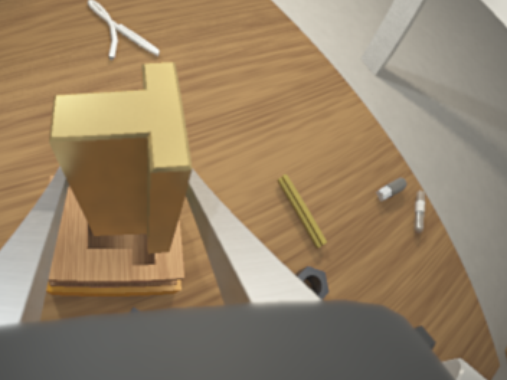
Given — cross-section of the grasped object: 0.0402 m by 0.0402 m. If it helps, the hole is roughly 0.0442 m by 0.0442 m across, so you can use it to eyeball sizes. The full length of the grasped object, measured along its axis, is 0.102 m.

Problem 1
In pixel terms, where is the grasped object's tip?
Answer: [130, 220]
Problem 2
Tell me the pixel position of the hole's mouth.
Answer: [120, 233]
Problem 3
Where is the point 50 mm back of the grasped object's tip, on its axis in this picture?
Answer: [125, 184]
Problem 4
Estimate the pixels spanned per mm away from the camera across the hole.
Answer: 1.4
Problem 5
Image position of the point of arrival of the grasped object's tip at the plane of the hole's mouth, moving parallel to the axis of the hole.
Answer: [127, 237]
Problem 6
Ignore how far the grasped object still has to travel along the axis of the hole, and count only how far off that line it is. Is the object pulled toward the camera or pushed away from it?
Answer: pulled
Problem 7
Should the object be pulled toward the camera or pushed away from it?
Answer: pushed
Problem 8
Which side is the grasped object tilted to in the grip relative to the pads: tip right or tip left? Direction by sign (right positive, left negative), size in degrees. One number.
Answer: +5
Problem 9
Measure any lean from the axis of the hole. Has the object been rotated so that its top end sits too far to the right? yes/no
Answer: no
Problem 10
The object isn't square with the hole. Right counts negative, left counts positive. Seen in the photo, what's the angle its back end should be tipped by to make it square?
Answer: -5°
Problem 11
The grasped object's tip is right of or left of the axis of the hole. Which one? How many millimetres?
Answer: right, 4.9 mm
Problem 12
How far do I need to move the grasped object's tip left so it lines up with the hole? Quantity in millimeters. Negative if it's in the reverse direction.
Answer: +4.9
